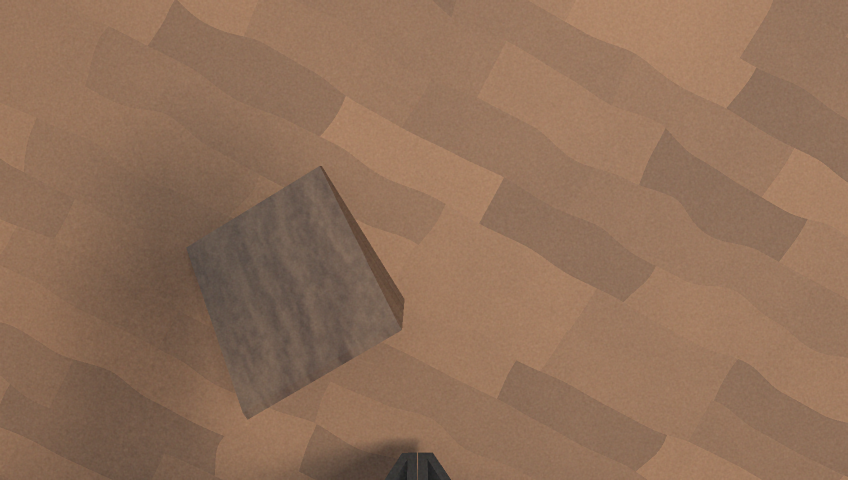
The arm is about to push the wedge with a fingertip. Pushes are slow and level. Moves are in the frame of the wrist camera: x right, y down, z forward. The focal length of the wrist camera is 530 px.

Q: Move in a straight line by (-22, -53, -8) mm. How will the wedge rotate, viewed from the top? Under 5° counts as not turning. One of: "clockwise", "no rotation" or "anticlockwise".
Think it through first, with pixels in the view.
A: The push goes from (417, 474) to (331, 279).
In the view, it goes mostly up.
The center of mass is at (302, 298).
The push's line passes right of the center of mass.
Pushing up, right of the center of mass, turns it counterclockwise.
Answer: anticlockwise

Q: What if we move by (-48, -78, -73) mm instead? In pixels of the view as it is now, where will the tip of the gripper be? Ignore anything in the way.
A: (46, 127)

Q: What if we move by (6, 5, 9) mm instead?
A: (439, 476)

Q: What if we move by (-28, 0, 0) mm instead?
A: (314, 474)
